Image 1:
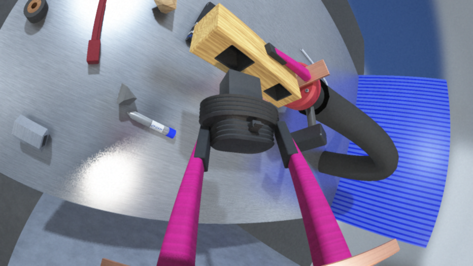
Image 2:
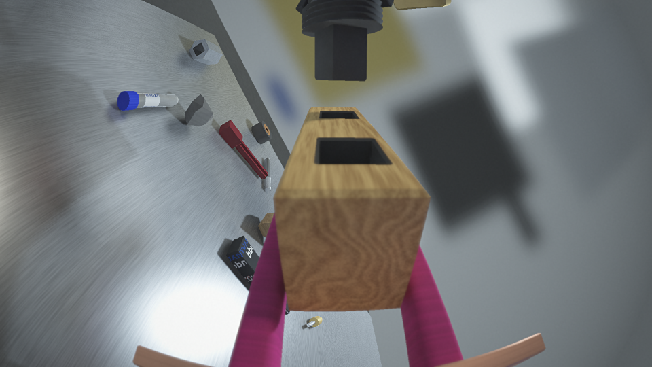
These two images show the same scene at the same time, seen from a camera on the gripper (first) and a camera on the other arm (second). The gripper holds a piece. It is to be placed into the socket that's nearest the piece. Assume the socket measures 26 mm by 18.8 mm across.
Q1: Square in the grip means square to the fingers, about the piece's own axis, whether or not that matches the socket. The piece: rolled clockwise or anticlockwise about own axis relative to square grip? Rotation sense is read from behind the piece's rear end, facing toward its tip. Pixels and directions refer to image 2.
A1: clockwise

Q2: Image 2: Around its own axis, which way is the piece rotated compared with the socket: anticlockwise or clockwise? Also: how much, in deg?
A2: 21° anticlockwise

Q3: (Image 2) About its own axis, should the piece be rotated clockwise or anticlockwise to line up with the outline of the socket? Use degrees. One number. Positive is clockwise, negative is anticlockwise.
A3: +21

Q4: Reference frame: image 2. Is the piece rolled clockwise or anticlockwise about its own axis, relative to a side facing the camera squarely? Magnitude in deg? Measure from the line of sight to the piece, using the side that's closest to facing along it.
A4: 25° anticlockwise

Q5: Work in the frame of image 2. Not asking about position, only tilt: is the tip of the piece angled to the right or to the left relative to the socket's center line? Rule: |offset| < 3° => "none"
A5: none

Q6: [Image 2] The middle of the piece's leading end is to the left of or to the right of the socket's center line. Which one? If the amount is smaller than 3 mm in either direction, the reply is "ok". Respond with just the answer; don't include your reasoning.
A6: ok

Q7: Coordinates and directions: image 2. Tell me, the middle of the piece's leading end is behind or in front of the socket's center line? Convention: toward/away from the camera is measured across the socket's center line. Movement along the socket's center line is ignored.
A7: in front

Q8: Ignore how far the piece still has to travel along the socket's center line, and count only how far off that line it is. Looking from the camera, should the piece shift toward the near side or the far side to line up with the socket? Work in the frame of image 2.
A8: Far side
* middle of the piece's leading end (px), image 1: [239, 80]
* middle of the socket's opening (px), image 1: [234, 60]
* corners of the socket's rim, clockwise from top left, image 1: [215, 58], [232, 45], [253, 62], [237, 72]
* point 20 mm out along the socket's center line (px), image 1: [235, 78]
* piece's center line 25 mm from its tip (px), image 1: [240, 107]
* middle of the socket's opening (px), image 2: [338, 114]
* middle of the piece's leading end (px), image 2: [339, 80]
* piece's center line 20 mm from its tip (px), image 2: [339, 43]
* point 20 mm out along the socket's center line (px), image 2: [338, 78]
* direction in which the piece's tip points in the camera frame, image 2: [0.00, 0.91, 0.42]
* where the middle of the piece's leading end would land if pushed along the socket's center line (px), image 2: [338, 115]
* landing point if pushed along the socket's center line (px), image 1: [238, 62]
